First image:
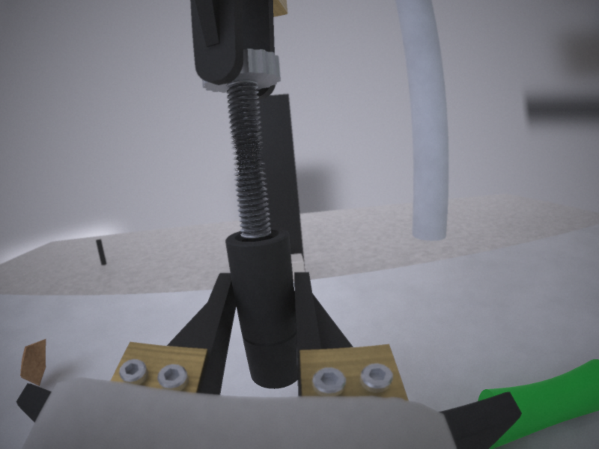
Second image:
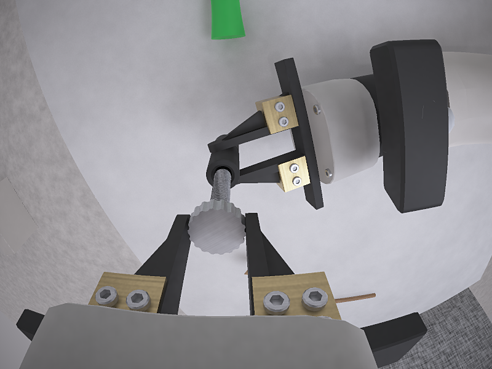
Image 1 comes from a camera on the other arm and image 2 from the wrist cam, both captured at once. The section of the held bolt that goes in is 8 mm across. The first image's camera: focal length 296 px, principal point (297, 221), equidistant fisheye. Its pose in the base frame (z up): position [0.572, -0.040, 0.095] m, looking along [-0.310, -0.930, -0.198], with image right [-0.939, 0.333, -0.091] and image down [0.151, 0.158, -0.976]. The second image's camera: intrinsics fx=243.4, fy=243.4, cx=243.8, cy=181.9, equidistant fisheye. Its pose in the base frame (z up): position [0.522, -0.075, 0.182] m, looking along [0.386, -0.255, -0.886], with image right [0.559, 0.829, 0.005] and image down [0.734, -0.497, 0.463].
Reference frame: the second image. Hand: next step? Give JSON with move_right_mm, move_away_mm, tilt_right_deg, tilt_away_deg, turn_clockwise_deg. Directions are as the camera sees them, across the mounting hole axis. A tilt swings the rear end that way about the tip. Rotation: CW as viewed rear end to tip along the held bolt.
{"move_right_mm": 0.0, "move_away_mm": -0.2, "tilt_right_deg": 0, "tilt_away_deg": 0, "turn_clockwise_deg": 0}
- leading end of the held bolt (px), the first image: (256, 234)
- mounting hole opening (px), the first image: (256, 235)
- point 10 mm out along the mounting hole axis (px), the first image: (252, 196)
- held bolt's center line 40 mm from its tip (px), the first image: (241, 75)
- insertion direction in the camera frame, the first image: [0.08, 0.97, 0.23]
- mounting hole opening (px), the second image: (222, 175)
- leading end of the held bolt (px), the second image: (222, 175)
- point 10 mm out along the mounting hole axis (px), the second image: (221, 185)
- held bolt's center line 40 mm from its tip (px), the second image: (217, 226)
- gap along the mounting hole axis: 0.2 mm
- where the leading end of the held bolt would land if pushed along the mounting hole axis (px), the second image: (222, 175)
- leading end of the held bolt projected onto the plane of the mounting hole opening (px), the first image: (256, 235)
